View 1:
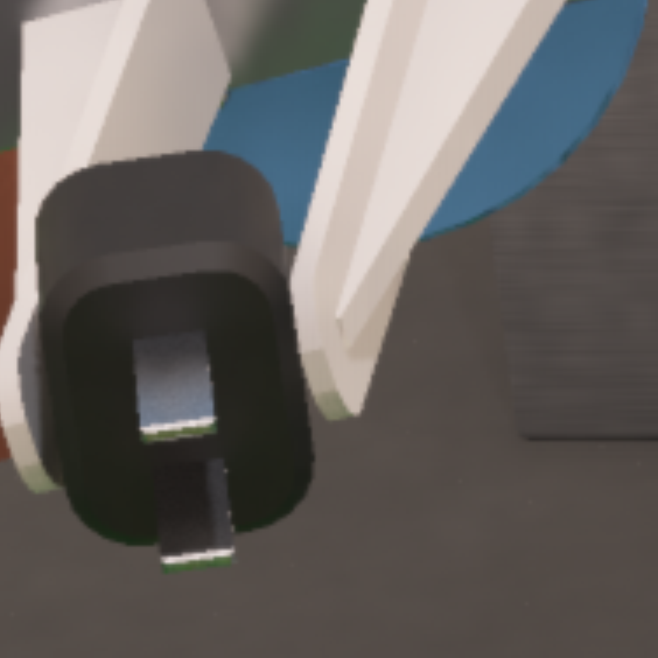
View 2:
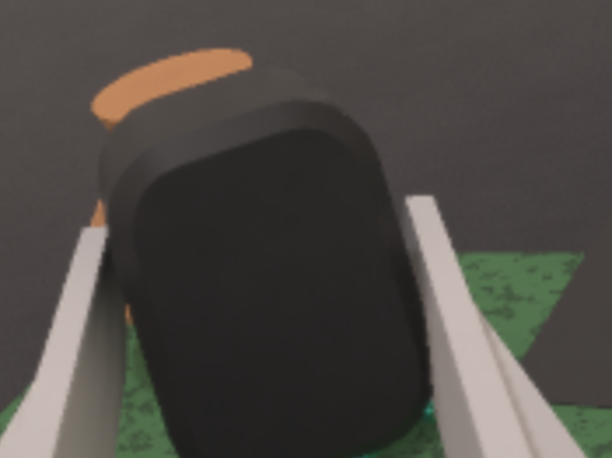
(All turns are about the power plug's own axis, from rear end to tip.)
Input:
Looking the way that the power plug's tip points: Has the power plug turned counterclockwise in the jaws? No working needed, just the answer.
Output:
Yes
